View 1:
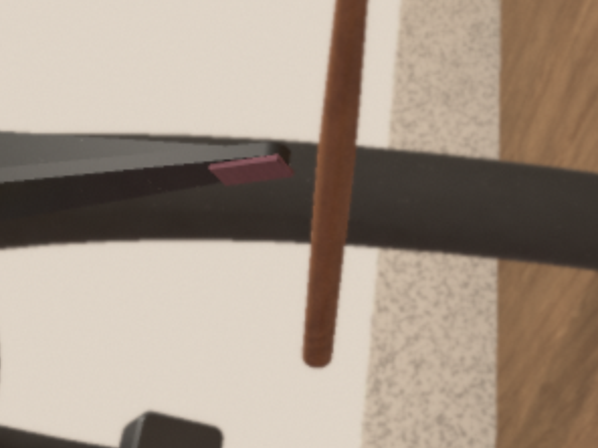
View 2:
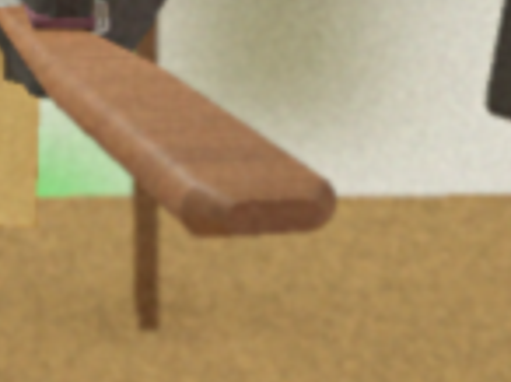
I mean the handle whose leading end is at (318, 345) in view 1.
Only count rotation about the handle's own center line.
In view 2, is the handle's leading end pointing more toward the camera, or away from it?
Toward
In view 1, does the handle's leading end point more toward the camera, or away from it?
Away
